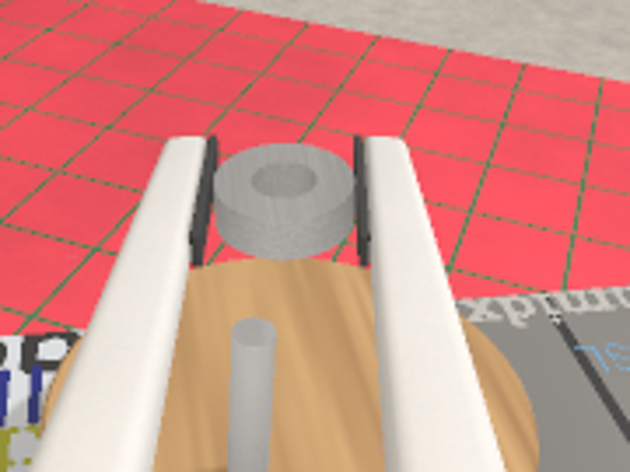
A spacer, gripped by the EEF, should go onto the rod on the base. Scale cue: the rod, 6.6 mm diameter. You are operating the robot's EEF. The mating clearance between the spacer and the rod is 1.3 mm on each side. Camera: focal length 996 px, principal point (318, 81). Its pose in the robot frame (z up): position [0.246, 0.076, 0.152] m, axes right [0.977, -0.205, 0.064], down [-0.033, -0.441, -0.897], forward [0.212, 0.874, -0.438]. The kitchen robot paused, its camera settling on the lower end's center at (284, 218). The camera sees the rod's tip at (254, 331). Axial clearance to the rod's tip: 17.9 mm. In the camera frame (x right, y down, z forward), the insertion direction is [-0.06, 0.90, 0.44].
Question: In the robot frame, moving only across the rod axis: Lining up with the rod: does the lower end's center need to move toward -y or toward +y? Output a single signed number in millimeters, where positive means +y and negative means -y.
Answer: -2.6
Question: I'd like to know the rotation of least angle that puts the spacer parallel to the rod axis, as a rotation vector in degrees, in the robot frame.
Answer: [-1, 4, 0]
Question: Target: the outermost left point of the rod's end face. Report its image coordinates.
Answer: (231, 330)
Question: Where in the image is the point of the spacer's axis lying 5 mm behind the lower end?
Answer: (284, 189)
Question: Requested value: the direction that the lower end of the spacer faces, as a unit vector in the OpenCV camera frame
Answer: [0.00, 0.89, 0.46]
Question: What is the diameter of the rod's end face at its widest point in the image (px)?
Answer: 45 px
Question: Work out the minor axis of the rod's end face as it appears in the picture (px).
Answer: 30 px
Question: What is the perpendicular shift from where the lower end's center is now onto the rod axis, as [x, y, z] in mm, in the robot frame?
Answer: [-4.2, -2.6, 0.0]
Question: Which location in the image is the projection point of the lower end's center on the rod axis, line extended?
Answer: (258, 231)
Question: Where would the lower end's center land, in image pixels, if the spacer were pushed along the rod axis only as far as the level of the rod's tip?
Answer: (278, 317)
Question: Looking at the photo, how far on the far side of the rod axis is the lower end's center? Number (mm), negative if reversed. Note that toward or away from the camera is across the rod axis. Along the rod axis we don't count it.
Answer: 3.4
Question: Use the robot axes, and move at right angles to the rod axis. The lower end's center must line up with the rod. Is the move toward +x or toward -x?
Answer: -x
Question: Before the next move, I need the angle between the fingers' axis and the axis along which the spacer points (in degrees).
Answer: 90°
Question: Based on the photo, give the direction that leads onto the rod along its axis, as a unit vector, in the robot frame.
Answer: [0.00, 0.00, -1.00]
